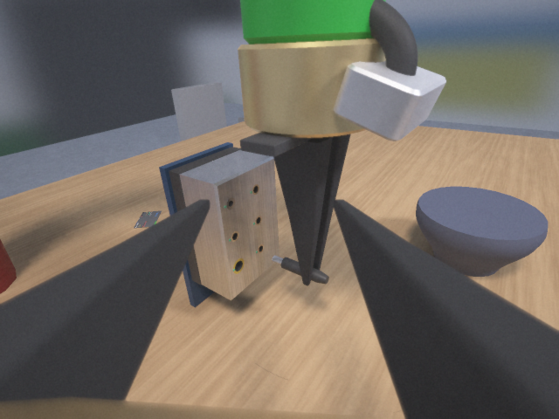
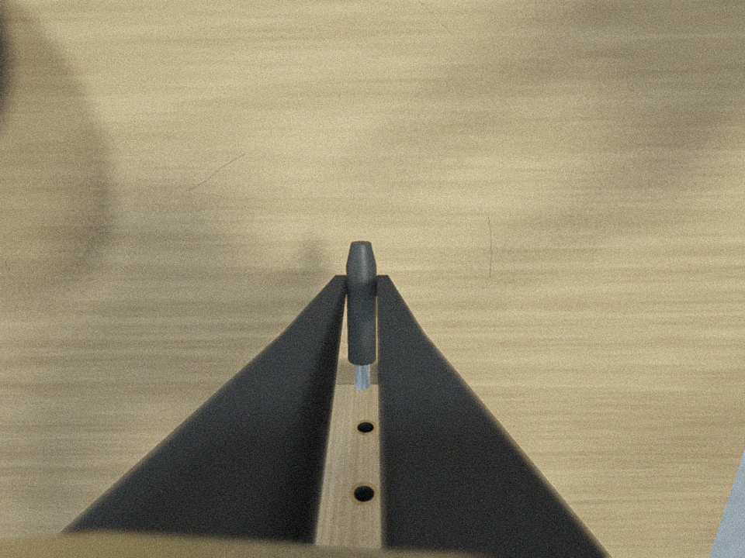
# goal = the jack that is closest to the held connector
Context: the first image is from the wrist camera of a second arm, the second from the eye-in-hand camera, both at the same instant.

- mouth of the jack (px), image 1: (260, 248)
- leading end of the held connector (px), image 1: (273, 258)
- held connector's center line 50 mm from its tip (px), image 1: (326, 280)
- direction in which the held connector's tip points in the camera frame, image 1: [-0.81, -0.23, 0.54]
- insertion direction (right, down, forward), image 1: [-0.81, -0.23, 0.54]
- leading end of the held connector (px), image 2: (362, 386)
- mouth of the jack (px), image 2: (365, 427)
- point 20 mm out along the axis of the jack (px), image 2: (365, 375)
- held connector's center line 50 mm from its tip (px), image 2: (361, 243)
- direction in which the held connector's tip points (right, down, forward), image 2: [0.00, 0.95, 0.32]
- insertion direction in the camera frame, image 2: [0.00, 0.95, 0.32]
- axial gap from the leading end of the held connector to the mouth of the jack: 12 mm
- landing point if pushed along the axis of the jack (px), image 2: (362, 417)
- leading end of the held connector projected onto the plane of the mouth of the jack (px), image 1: (262, 253)
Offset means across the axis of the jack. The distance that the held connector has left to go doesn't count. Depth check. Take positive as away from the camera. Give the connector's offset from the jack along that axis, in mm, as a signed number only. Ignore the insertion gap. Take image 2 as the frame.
+6
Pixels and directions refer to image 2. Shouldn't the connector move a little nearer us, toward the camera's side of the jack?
Yes
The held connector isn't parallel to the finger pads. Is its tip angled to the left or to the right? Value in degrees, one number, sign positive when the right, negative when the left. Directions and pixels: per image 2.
0
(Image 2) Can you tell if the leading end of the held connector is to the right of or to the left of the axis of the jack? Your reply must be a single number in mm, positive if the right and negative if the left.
-1
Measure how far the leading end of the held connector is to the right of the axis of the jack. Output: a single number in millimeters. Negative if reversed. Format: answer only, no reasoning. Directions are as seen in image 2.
-1
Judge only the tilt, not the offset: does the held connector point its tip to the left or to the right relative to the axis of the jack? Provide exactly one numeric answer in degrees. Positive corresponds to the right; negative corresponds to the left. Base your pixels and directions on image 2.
0
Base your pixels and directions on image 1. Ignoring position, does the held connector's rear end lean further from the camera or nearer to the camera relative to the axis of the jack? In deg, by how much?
0°
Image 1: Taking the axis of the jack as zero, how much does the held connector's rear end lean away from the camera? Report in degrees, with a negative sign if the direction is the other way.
0
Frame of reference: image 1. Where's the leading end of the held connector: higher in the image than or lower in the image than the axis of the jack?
lower
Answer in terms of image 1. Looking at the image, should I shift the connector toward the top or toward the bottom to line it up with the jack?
Shift it toward the top of the image.
